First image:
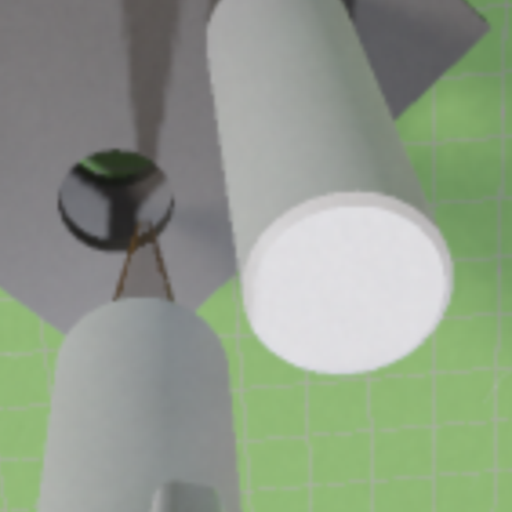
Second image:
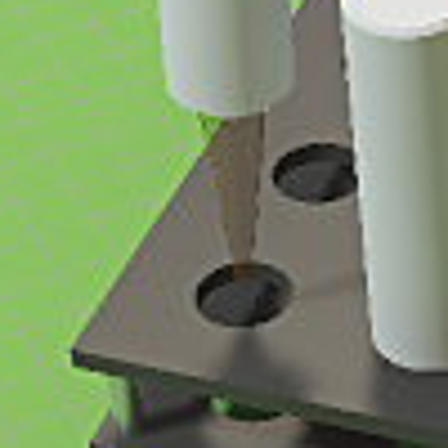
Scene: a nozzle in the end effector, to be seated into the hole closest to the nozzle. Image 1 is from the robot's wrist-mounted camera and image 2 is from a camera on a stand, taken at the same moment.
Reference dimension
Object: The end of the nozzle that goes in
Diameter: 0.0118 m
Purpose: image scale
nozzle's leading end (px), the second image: (244, 282)
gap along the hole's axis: 6.2 mm
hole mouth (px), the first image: (116, 202)
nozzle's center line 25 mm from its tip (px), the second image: (235, 160)
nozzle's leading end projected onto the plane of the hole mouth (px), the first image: (144, 206)
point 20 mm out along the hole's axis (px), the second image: (231, 202)
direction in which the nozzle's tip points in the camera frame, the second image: [-0.02, 0.71, 0.70]
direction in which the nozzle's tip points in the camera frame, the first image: [0.00, -0.38, 0.93]
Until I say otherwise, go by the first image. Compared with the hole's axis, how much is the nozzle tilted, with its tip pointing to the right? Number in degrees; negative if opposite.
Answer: +1
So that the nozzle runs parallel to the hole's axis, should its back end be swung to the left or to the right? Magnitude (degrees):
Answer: 1 degree right
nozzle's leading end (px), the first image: (145, 226)
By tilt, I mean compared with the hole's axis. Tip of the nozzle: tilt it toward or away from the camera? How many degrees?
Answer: Toward, 3°
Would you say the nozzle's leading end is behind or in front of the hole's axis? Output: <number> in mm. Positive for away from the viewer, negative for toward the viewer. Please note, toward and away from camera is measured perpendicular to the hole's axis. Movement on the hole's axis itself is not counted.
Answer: +0.8
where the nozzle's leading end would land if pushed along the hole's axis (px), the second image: (247, 310)
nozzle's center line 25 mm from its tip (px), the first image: (143, 309)
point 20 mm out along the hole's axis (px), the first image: (115, 270)
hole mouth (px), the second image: (244, 294)
